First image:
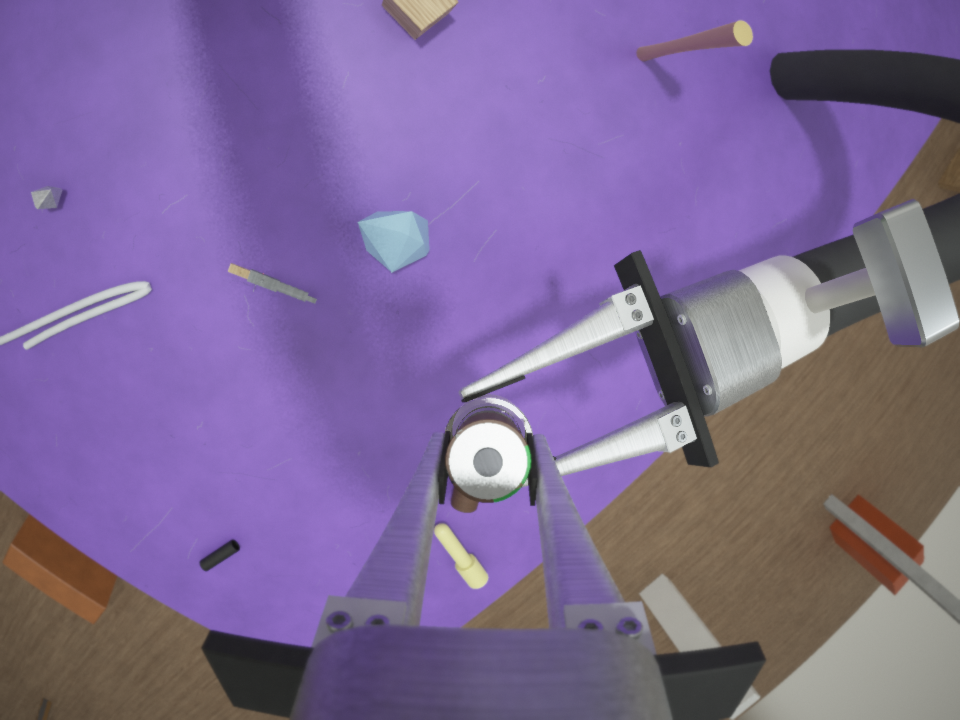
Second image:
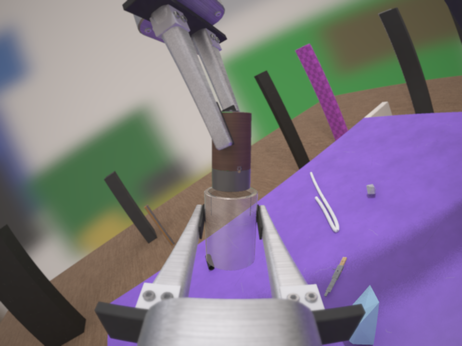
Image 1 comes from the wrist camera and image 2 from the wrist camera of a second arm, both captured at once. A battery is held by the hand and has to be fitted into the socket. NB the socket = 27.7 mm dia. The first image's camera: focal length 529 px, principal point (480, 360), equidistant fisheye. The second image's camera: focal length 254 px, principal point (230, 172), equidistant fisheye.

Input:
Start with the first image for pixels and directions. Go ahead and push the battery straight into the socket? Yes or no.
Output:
Yes. It's lined up and straight, so slide it straight in.
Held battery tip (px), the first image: (488, 442)
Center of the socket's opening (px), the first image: (488, 442)
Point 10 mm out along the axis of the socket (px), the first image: (488, 445)
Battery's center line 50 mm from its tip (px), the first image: (488, 461)
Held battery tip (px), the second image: (231, 187)
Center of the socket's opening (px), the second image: (231, 191)
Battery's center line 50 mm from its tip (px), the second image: (231, 112)
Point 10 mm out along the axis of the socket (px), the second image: (231, 176)
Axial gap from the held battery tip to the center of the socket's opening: 2.6 mm
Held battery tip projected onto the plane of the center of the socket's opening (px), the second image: (231, 191)
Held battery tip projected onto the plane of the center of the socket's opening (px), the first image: (488, 442)
